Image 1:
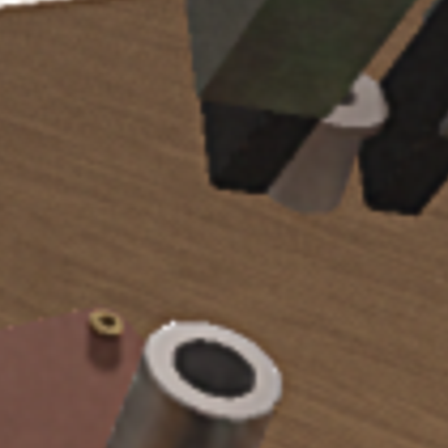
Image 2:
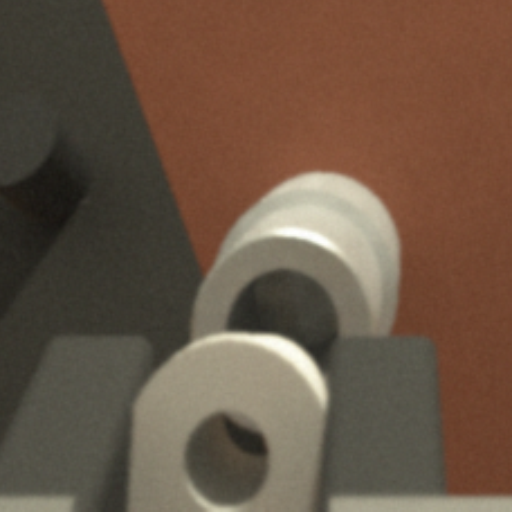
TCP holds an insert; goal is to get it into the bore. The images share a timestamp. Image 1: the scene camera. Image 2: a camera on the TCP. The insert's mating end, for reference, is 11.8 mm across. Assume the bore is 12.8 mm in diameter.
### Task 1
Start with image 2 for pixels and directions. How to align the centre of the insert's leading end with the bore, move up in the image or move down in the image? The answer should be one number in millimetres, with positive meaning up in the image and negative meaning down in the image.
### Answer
0.2
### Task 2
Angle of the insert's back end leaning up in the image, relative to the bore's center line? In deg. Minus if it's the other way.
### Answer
2
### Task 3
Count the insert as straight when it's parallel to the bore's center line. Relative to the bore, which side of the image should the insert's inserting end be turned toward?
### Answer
Left
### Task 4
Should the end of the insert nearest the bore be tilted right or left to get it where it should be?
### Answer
left
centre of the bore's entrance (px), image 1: [214, 368]
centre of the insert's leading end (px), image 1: [300, 188]
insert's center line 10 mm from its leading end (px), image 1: [320, 131]
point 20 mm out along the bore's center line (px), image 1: [257, 263]
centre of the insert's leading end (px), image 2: [260, 412]
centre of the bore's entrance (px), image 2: [282, 332]
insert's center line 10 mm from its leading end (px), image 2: [241, 439]
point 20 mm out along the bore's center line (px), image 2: [261, 372]
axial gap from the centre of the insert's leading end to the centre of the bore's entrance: 34.3 mm
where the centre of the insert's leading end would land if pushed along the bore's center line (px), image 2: [296, 334]
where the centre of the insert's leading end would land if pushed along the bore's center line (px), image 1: [224, 370]
